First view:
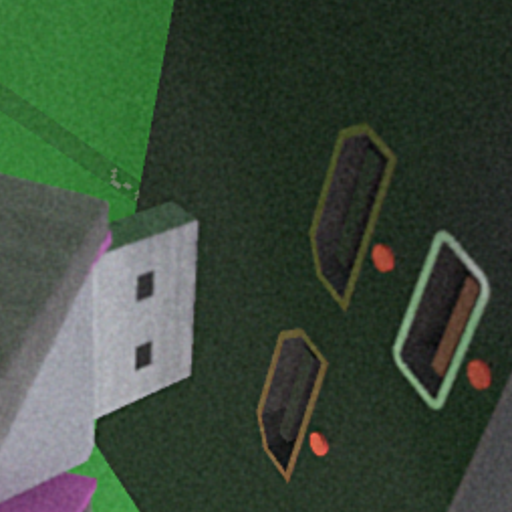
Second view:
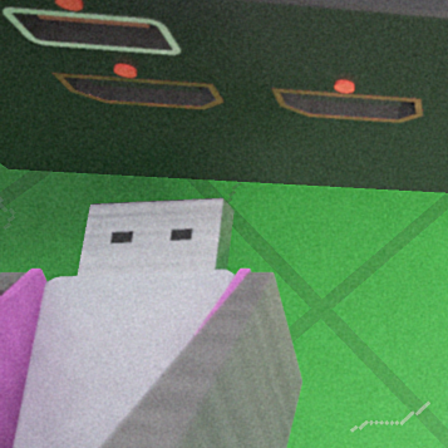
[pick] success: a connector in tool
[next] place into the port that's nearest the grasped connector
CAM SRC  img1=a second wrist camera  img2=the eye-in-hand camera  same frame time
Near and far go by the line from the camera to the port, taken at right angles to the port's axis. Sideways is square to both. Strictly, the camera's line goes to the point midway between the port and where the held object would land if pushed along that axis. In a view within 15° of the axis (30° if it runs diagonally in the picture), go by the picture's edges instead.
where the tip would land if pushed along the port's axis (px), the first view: (336, 246)
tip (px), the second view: (167, 209)
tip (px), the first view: (176, 283)
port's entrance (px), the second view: (145, 92)
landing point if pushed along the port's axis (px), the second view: (180, 94)
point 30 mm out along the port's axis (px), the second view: (113, 359)
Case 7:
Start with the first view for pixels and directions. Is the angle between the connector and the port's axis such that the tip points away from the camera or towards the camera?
away
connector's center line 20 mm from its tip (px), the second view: (141, 387)
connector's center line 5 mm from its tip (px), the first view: (114, 308)
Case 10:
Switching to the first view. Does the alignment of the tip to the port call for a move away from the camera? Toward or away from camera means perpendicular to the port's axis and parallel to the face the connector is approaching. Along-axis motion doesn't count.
no
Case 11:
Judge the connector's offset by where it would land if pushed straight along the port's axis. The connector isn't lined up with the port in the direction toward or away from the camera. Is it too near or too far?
Too far
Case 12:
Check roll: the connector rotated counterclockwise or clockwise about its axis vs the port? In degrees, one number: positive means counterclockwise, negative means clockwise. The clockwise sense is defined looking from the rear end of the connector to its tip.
9
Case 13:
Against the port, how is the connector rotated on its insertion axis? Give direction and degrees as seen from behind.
Anticlockwise 9°
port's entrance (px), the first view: (347, 210)
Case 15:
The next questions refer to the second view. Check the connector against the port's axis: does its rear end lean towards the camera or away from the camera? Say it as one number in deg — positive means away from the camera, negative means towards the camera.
-9
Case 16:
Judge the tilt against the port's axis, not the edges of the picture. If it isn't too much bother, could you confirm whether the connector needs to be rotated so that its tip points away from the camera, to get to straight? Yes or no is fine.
No
